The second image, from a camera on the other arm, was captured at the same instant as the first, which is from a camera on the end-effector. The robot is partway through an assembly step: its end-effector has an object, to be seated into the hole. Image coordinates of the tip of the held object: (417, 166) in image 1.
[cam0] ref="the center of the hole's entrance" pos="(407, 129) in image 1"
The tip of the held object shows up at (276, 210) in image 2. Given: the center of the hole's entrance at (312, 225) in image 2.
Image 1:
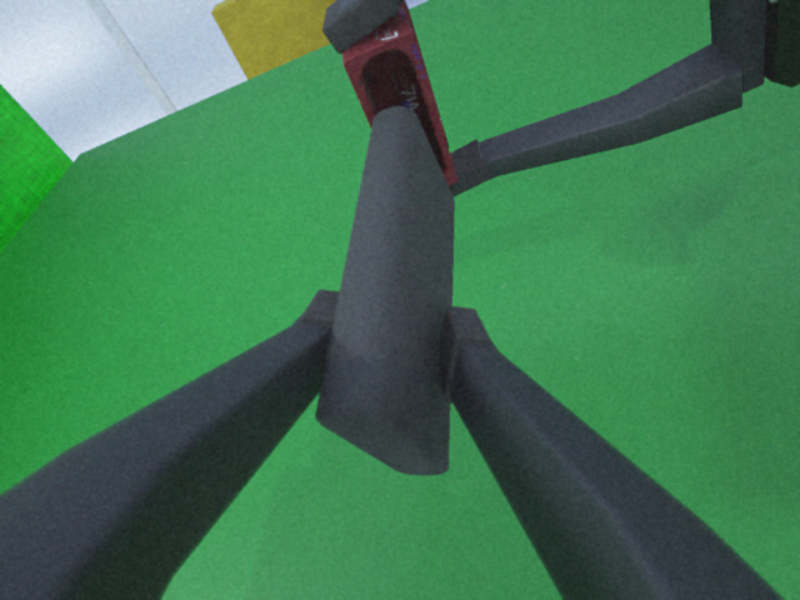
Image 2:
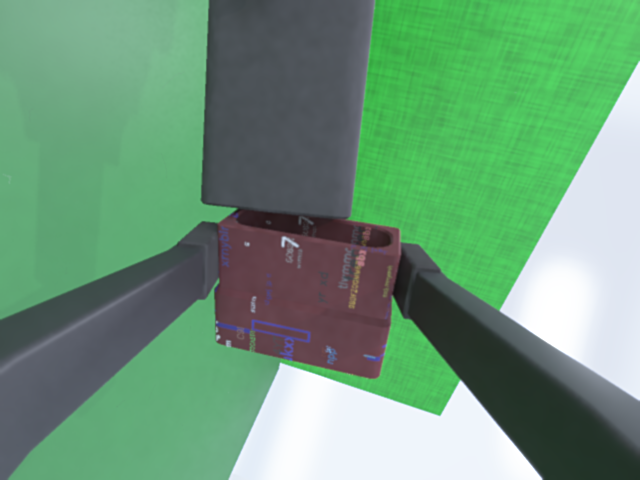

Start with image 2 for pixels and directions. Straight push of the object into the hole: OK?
No. Swing the object's back end 14.5° toward the camera, pivoting on its tip. Twist it 4.5° clockwise, as seen from its back end. Move the object 11.0 mm right and 3.9 mm toward the camera. Then guide it straight in.
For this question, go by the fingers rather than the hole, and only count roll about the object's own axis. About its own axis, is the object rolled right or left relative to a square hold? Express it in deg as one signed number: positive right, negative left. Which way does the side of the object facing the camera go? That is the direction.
29.7
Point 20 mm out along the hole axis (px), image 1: (418, 165)
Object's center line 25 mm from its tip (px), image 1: (411, 223)
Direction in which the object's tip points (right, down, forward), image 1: [0.08, -0.83, 0.55]
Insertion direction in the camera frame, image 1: [-0.13, -0.75, 0.65]
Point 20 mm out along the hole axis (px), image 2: (319, 156)
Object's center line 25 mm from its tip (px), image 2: (282, 123)
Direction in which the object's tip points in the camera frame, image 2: [-0.10, 0.98, 0.17]
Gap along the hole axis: 2.5 mm
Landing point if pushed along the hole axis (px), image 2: (275, 218)
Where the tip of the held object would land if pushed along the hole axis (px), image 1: (415, 162)
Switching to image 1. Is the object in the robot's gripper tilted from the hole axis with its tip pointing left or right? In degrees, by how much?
14.1° right
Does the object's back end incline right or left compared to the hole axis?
Left
